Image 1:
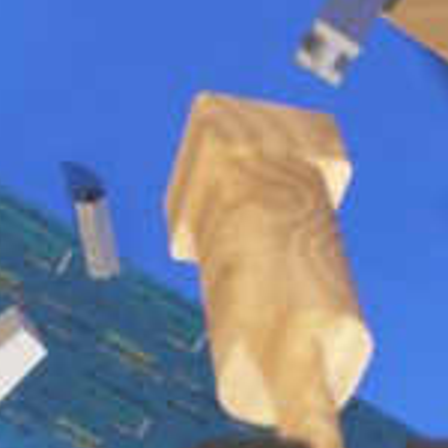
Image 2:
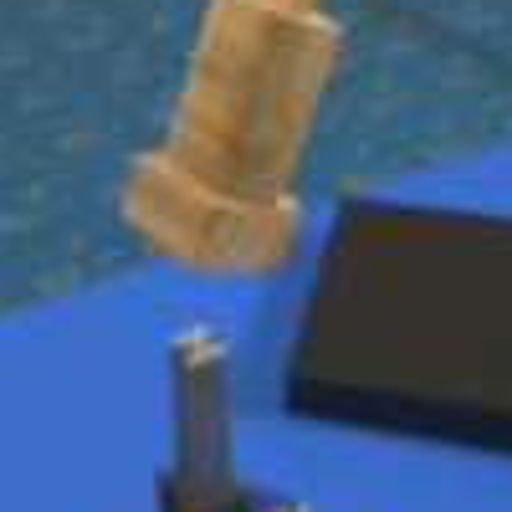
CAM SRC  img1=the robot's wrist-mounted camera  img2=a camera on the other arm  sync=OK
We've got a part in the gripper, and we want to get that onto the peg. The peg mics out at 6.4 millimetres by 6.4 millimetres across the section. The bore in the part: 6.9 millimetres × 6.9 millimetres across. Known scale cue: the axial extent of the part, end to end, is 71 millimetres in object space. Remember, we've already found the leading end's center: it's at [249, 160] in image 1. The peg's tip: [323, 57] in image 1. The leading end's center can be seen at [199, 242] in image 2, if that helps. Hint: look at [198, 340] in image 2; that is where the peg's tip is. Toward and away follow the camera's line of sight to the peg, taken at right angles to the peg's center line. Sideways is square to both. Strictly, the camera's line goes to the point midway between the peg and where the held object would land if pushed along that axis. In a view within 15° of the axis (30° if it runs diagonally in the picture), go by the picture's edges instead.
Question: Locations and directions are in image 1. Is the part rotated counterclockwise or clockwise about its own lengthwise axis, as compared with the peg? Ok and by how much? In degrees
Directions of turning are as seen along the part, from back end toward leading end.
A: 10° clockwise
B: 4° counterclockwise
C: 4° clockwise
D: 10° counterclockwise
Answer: D

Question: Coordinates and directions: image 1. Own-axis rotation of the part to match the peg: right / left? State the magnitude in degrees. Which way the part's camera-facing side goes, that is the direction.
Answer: Right, 10°

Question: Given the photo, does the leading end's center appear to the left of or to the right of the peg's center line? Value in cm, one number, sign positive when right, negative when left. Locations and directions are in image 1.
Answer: -0.17

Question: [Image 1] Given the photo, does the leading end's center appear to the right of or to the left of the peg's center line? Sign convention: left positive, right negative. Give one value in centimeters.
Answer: 0.17

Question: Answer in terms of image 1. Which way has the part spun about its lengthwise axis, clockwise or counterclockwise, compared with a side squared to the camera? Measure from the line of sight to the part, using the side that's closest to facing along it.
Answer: Clockwise

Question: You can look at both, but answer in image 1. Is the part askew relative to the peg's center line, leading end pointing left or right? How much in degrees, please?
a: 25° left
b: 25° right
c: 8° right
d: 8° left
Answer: a

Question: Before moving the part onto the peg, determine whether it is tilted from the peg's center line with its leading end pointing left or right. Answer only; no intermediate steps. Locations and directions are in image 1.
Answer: Left

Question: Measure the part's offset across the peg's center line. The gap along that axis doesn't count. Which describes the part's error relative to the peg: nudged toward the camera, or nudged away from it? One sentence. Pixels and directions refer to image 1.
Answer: It's nudged away from the camera.

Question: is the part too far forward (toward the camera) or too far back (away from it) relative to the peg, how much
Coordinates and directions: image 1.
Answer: too far back, 4.0 mm
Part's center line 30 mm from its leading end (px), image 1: [292, 359]
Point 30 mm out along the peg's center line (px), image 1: [252, 187]
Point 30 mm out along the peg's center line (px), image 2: [192, 162]
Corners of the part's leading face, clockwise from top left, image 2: [116, 215], [204, 216], [281, 269], [193, 271]
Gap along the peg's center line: 2.06 cm
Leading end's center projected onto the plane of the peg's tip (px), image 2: [202, 360]
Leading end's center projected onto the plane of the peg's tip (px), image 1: [297, 75]
